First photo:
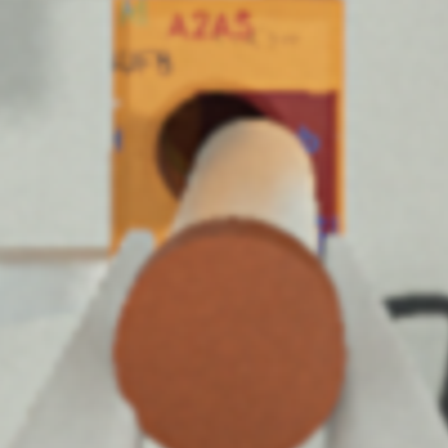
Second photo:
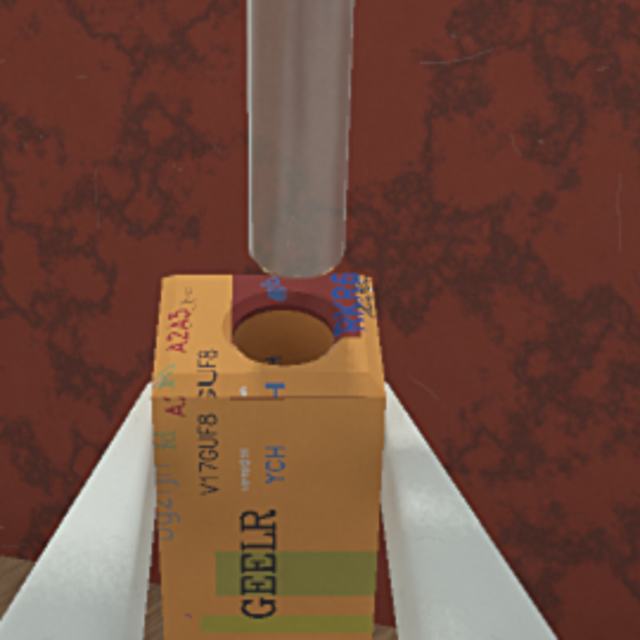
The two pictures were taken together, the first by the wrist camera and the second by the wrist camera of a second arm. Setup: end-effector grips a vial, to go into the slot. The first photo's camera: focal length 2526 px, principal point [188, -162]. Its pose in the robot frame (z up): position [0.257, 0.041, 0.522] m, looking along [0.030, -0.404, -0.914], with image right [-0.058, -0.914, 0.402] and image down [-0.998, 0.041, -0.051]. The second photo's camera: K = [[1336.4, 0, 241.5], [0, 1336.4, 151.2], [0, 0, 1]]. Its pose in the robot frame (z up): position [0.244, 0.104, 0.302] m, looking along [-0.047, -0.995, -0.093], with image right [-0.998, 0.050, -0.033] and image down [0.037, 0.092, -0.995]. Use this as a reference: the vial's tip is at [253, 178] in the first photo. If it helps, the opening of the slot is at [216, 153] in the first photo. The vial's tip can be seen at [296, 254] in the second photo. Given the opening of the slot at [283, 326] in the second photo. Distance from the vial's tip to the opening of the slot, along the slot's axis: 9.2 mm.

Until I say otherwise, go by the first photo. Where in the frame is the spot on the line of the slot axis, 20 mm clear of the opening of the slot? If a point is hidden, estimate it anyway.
[215, 171]
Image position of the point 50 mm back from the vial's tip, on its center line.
[245, 237]
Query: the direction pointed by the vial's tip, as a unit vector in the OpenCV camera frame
[0.04, 0.03, 1.00]
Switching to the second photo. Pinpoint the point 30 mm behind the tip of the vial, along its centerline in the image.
[299, 58]
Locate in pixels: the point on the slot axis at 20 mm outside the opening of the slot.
[284, 203]
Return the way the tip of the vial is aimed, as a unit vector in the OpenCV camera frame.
[0.01, 0.85, 0.52]
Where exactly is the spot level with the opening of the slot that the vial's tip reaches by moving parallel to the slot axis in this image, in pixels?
[295, 308]
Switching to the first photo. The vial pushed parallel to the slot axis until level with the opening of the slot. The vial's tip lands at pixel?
[252, 170]
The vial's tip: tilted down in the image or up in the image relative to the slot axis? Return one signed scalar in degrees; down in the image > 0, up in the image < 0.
0
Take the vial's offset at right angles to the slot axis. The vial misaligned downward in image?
Yes
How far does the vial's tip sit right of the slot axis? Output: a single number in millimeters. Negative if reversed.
4.1
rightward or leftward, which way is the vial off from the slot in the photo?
rightward
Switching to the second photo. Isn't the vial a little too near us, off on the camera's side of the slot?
No
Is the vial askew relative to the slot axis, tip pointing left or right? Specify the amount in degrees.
0 degrees
